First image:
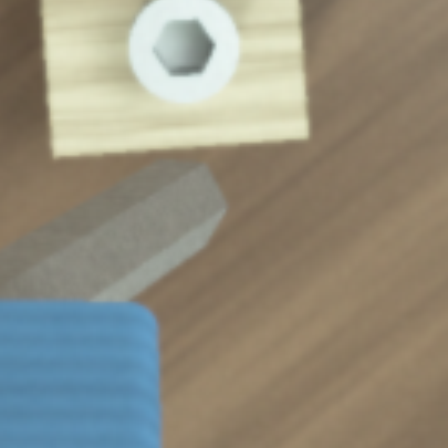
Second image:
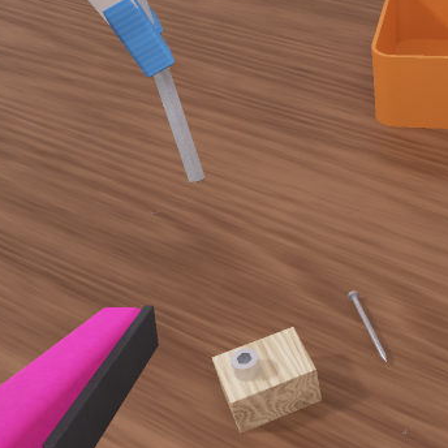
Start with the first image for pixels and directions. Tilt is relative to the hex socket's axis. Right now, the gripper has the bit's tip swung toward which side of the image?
Right
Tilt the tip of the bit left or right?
Left
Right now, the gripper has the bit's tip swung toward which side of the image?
Right
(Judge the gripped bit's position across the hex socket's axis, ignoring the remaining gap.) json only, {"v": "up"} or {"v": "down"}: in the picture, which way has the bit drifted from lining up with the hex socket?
{"v": "up"}
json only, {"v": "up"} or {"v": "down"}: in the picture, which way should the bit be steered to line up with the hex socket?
{"v": "down"}
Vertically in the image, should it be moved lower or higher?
Lower
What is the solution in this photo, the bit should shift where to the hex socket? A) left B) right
B
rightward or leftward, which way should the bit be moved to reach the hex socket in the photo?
rightward
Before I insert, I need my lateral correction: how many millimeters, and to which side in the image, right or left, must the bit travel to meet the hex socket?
2.2 mm, right
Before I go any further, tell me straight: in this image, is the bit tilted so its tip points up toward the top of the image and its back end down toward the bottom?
Yes
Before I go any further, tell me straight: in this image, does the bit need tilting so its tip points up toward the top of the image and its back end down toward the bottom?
No
